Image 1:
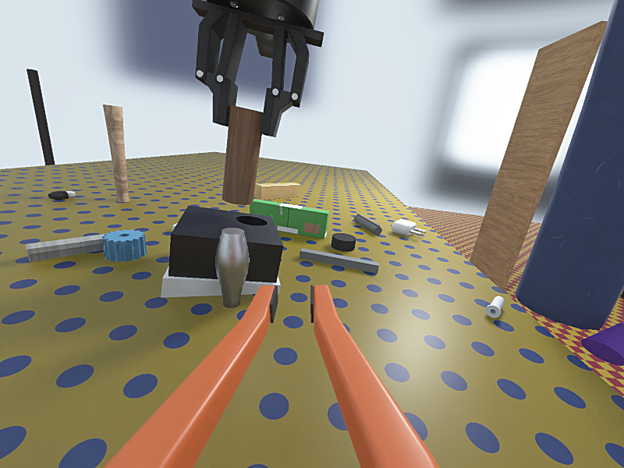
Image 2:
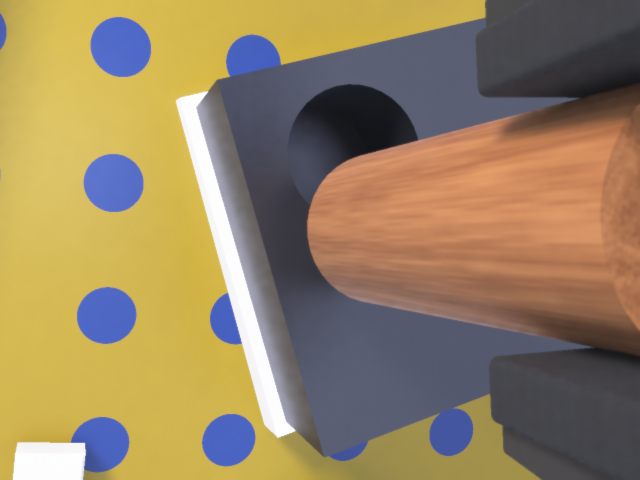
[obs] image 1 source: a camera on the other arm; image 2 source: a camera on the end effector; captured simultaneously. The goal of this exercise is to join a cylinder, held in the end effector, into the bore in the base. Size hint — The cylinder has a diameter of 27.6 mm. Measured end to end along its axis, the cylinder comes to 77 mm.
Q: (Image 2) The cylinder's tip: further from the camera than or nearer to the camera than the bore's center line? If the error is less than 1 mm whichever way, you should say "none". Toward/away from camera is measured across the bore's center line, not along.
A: Nearer
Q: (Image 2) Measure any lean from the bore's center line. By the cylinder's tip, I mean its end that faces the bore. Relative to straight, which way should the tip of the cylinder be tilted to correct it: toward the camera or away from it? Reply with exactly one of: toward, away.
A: away
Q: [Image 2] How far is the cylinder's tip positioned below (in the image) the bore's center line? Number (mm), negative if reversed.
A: +15.0
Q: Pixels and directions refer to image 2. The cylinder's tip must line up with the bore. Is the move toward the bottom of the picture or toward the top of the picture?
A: Up
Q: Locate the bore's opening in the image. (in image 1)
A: x=251, y=220
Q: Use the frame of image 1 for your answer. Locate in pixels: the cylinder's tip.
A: x=237, y=200
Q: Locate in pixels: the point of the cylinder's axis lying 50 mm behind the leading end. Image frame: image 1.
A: x=244, y=143
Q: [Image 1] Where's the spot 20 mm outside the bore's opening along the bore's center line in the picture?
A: x=254, y=199
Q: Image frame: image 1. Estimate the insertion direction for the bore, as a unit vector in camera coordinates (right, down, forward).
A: [-0.21, 0.93, 0.30]
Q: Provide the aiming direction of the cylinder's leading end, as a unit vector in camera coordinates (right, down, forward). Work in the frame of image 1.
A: [-0.20, 0.91, 0.36]
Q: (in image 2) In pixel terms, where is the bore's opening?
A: x=355, y=154
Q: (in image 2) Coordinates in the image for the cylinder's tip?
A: x=377, y=228
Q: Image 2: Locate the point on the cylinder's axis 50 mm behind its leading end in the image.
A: x=541, y=223
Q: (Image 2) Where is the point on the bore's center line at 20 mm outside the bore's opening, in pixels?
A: x=391, y=142
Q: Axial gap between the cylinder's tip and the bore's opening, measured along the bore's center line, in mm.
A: 16.1 mm
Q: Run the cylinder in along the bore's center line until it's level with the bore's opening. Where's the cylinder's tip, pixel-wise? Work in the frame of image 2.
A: x=349, y=229
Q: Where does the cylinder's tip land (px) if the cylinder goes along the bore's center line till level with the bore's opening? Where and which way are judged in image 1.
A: x=235, y=216
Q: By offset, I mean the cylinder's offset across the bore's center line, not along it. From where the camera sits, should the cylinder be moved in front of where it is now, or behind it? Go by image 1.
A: in front
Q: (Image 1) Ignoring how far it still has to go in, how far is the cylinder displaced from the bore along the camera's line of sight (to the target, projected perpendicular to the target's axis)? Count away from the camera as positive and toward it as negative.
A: +4.5 mm
